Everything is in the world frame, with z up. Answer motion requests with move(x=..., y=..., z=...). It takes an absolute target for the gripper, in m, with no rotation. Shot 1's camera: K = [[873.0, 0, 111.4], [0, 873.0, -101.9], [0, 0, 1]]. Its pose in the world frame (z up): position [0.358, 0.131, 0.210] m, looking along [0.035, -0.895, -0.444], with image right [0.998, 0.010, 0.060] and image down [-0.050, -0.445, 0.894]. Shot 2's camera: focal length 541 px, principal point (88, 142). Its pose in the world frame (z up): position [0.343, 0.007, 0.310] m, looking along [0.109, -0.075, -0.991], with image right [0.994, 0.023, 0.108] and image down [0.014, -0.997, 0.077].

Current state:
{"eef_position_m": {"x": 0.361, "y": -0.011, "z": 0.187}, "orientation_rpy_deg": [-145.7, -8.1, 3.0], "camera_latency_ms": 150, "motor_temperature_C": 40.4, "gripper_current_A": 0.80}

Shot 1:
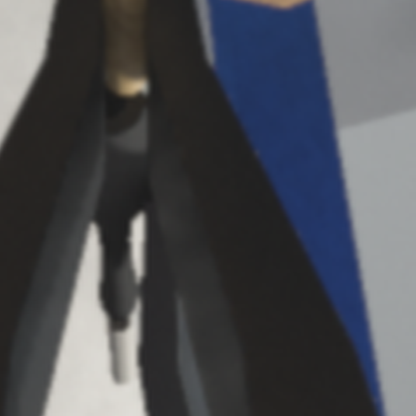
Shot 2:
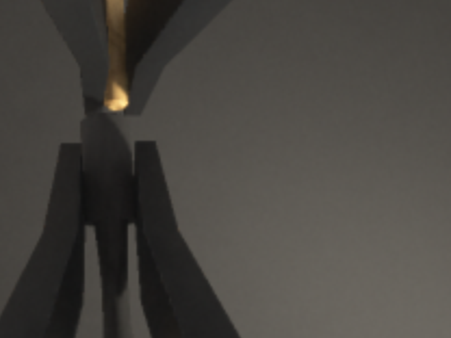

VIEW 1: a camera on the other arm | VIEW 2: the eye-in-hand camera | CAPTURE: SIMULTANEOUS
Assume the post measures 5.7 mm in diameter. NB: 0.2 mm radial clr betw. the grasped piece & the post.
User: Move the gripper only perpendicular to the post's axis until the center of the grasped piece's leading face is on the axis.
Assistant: move(x=0.364, y=-0.011, z=0.186)
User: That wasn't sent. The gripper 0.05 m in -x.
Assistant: move(x=0.311, y=-0.011, z=0.187)
